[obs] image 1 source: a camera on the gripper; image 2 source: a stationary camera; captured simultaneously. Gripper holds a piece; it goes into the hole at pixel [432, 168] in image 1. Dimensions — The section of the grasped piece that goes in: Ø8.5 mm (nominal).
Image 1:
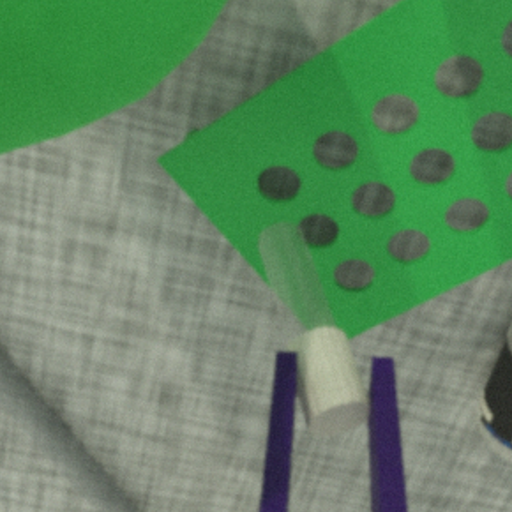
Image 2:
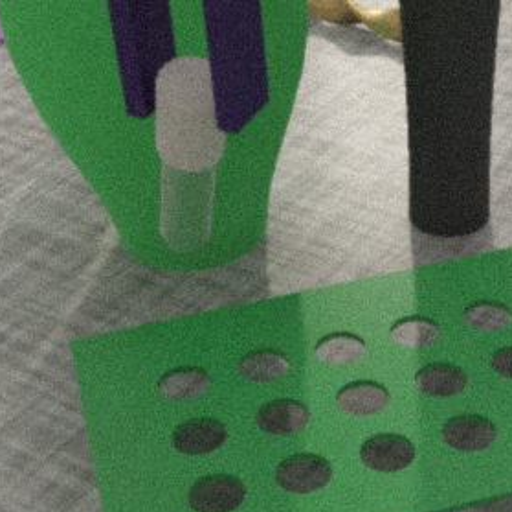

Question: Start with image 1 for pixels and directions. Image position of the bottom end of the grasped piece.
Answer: (279, 235)
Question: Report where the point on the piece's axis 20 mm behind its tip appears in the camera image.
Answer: (308, 323)
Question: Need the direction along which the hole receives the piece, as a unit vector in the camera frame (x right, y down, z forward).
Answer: [0.05, -0.50, 0.86]
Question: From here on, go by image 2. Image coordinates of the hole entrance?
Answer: (362, 397)
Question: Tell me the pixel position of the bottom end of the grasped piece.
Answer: (185, 233)
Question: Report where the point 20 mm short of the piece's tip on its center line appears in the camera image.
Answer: (189, 162)
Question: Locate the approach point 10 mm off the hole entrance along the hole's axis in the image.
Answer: (360, 355)
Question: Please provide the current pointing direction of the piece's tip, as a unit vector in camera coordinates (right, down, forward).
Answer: [-0.21, 0.42, 0.89]
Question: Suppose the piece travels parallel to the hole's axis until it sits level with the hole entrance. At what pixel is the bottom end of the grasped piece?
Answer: (208, 362)
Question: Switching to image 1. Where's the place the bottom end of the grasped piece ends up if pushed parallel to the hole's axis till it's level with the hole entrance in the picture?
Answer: (288, 159)
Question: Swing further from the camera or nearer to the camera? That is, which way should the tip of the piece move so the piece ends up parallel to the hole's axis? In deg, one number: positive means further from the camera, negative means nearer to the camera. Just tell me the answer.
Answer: 17.9
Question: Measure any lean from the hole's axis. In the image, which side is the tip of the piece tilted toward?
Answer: Left
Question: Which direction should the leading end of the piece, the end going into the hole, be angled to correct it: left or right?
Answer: right
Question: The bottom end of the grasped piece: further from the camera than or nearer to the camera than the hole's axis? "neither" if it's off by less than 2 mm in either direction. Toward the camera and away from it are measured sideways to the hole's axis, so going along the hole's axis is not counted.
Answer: nearer
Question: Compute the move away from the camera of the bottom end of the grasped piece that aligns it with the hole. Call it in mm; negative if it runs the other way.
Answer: 3.7
